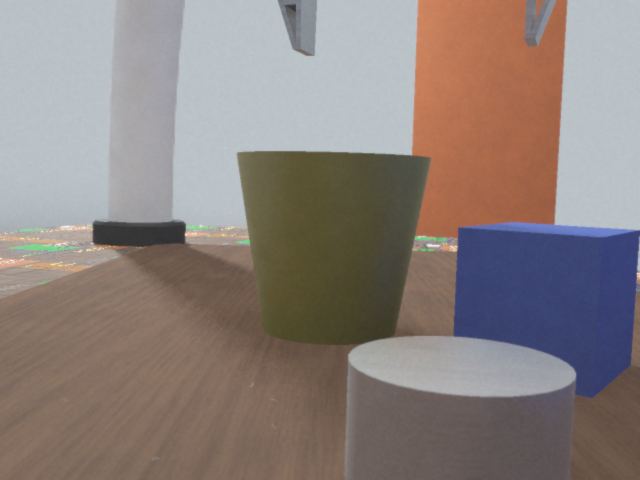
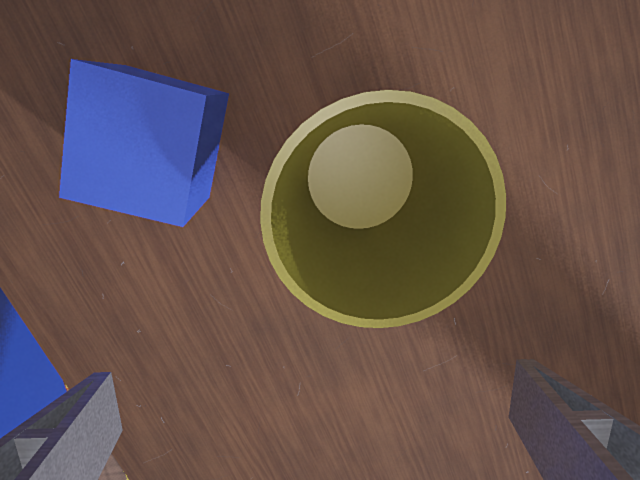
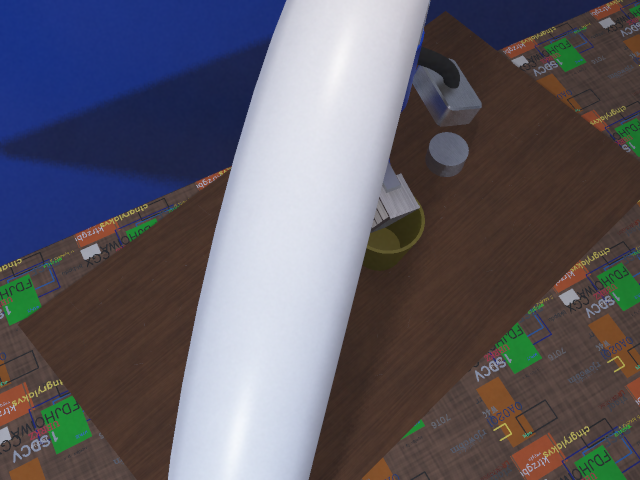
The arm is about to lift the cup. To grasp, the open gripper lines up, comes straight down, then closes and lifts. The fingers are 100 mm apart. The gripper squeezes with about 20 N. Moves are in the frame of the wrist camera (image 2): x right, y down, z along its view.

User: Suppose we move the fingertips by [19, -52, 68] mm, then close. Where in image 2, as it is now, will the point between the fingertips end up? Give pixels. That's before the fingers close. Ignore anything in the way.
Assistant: [365, 207]

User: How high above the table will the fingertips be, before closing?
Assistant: 44 mm

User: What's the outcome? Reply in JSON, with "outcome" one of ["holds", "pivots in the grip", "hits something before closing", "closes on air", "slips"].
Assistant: {"outcome": "holds"}
